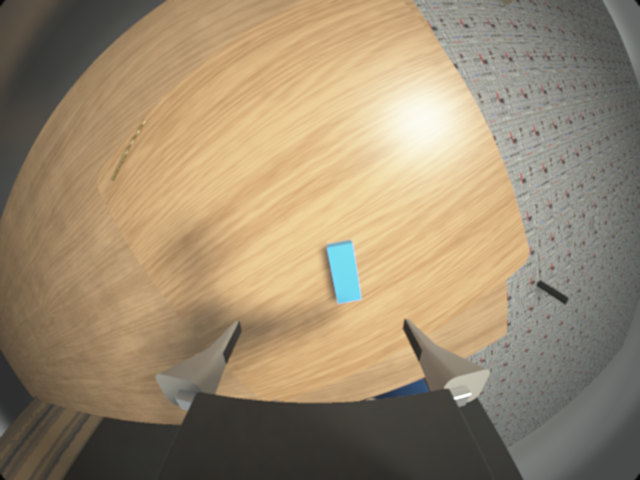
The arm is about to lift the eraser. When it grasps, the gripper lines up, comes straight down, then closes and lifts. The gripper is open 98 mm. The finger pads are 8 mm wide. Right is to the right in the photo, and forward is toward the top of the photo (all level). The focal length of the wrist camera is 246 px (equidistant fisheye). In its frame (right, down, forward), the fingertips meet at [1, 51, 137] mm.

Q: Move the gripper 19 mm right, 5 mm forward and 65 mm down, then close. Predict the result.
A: The fingers miss it, and close on air.

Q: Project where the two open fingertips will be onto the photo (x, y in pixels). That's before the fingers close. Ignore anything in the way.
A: [285, 277] and [402, 274]

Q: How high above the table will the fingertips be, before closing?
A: 15 mm
